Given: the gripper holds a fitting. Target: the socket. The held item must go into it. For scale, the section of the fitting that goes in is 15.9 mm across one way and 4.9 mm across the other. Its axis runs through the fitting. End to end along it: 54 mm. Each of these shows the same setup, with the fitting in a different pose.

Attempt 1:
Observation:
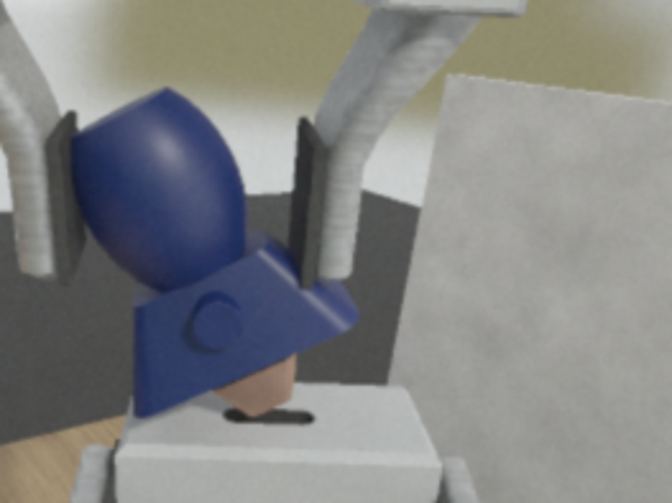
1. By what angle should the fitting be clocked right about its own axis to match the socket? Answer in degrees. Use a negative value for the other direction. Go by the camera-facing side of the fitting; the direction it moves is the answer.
-3
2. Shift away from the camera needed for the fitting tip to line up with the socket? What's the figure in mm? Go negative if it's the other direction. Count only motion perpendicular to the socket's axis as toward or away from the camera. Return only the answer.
2.5
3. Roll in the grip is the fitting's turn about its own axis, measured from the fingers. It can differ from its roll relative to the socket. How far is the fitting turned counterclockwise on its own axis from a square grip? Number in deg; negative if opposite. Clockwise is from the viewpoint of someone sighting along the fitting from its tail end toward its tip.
0
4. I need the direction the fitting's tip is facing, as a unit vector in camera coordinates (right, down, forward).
[0.42, 0.81, 0.42]

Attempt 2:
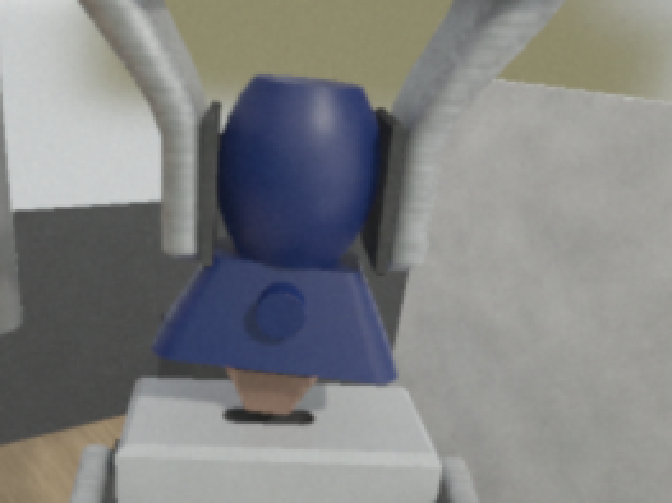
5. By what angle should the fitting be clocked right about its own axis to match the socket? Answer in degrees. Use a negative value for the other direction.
5
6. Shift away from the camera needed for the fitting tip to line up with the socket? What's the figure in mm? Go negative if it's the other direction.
2.1
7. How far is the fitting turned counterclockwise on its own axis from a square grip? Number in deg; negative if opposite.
-3
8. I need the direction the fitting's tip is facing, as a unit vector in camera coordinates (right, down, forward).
[-0.09, 0.90, 0.44]

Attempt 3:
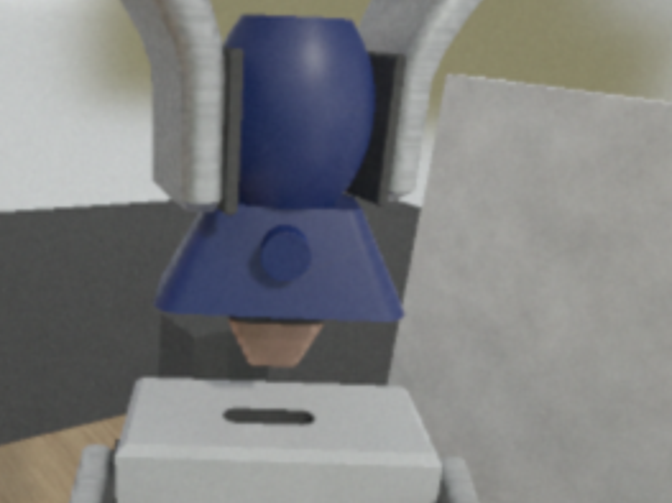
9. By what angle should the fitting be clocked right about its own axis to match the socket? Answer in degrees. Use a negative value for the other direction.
0
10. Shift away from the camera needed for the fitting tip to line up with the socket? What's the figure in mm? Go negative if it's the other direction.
0.3
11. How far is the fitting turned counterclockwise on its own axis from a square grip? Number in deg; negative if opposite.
-23
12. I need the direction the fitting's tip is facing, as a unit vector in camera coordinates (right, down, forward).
[-0.04, 0.91, 0.42]
